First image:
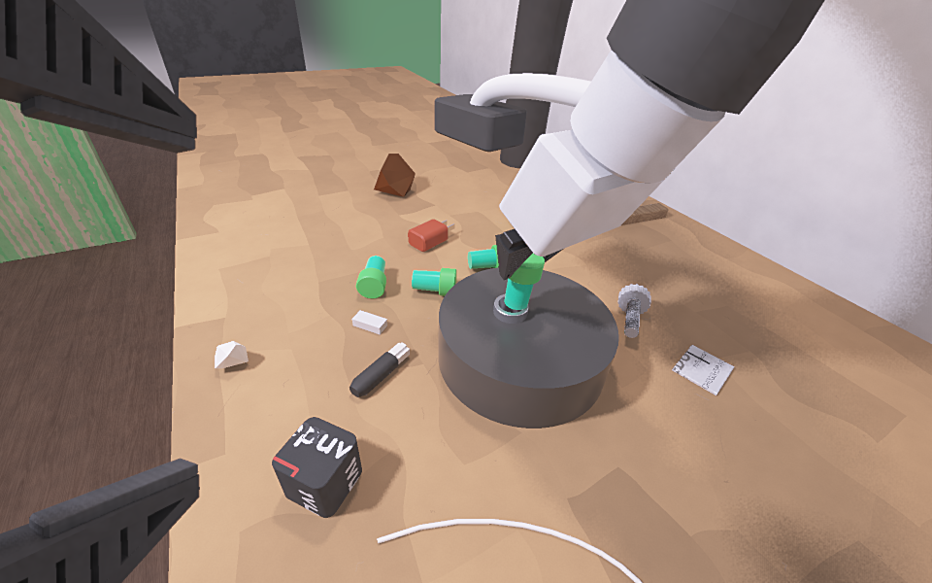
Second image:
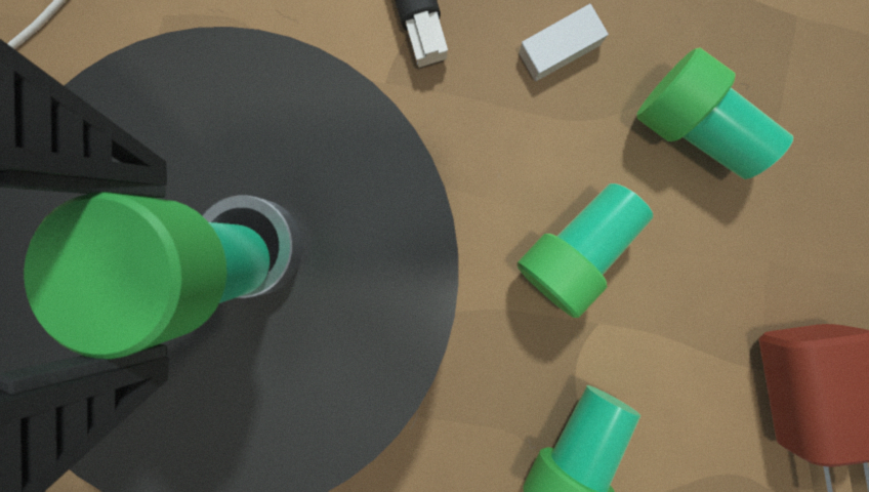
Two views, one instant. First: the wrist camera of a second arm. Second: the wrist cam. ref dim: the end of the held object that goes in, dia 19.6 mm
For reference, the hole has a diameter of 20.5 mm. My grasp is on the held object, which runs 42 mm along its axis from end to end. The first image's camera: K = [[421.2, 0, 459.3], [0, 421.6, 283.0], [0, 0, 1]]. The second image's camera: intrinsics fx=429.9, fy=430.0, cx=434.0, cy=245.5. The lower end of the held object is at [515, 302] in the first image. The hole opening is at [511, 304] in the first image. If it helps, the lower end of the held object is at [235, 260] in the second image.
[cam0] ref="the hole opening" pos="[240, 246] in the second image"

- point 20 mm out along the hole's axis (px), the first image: [514, 283]
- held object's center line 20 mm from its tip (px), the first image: [520, 281]
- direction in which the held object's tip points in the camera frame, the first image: [-0.10, 0.80, 0.59]
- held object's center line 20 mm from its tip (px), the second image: [185, 266]
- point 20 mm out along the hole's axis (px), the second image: [195, 243]
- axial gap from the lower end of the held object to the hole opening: 1 mm
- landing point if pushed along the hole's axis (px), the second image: [236, 260]
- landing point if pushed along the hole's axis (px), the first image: [515, 303]
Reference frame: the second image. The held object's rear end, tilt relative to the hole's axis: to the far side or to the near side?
far side
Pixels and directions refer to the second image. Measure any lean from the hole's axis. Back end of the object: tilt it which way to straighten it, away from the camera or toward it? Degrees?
Toward the camera, 2°
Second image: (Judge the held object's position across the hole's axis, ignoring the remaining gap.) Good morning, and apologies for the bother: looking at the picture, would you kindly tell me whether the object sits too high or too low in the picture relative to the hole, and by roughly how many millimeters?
Too low, by 4 mm
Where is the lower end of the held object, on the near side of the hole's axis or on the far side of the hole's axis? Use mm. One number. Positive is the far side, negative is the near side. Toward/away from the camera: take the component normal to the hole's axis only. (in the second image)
1
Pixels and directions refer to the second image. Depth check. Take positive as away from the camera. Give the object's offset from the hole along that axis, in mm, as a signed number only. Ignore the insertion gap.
+1
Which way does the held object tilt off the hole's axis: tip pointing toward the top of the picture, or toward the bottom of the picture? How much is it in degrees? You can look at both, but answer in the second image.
up, 3°
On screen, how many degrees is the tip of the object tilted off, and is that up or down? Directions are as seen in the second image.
3°, up
